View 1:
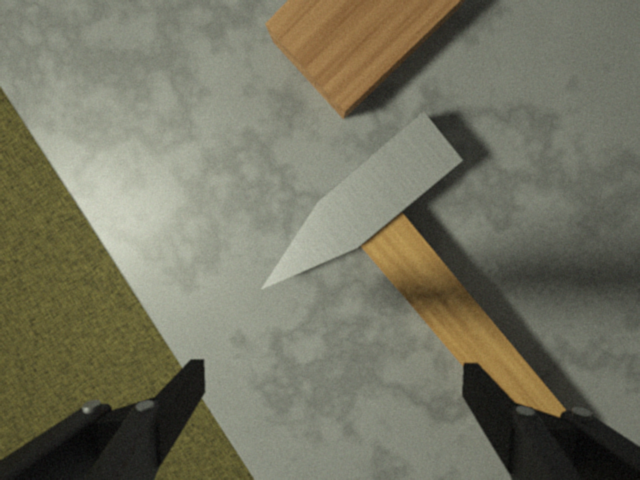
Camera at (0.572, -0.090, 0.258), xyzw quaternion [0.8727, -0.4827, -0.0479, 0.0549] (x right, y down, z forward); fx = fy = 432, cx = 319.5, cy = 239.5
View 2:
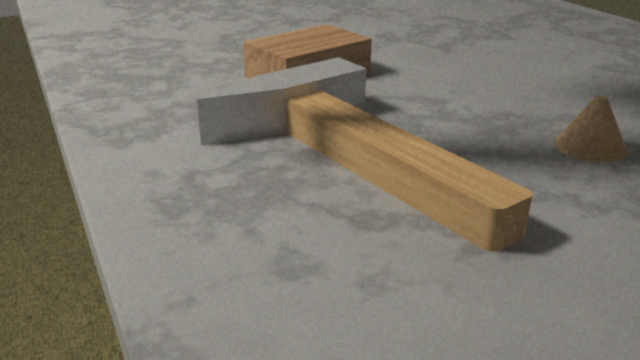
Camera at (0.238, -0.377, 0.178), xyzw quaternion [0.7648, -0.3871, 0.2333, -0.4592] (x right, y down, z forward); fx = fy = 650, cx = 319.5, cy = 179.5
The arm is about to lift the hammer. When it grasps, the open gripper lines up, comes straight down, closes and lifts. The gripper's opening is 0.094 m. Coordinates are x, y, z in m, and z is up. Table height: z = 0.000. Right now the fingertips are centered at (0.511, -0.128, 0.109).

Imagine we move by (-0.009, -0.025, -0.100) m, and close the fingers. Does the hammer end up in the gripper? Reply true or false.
false

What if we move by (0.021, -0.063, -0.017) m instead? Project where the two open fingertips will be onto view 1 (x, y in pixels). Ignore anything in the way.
(375, 396) and (610, 399)

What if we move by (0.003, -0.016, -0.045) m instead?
(265, 346) and (466, 348)

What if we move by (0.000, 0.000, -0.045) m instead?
(232, 333) and (434, 335)

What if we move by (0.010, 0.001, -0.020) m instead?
(229, 334) and (459, 336)
